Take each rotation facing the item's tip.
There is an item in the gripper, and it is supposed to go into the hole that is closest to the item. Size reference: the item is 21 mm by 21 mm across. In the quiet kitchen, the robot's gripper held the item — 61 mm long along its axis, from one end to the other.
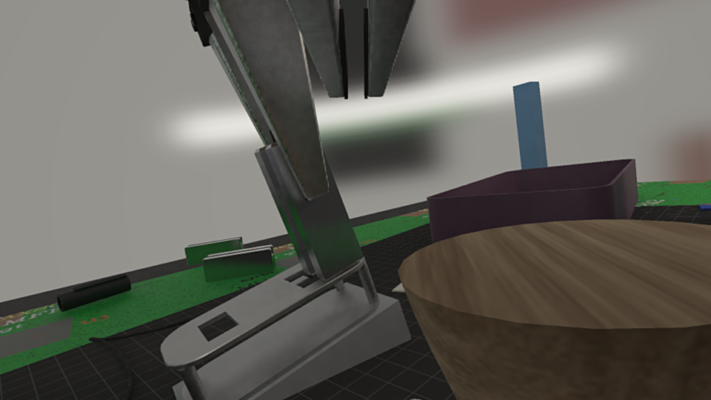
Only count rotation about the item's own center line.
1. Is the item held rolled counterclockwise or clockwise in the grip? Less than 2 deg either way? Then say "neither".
Clockwise

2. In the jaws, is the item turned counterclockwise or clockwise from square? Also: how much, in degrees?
Clockwise, 12 deg
